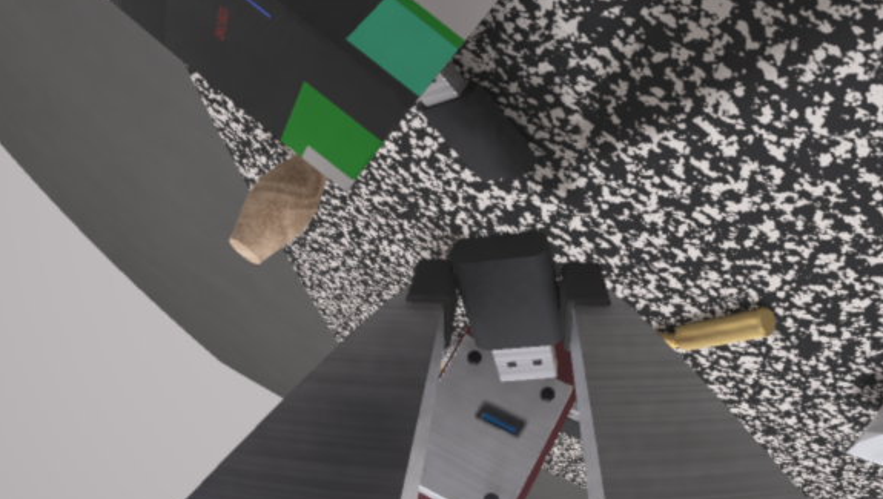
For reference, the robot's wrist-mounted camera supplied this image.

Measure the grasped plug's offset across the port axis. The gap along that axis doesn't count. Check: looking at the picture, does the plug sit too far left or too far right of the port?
Too far right

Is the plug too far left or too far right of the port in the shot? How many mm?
Right, 3.0 mm

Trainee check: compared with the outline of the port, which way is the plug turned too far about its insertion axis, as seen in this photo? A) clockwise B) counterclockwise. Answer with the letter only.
B

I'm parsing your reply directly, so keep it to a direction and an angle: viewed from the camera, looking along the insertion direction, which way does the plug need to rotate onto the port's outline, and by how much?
clockwise 25°

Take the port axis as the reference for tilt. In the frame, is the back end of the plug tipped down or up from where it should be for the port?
up

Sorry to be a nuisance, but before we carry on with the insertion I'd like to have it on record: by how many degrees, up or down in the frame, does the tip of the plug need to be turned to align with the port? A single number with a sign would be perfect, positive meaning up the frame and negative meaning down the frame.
+21°

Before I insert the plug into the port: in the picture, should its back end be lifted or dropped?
Dropped

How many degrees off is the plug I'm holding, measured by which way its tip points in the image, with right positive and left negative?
14°

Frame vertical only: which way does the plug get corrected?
Toward the bottom

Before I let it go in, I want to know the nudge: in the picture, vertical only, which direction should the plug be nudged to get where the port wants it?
Down
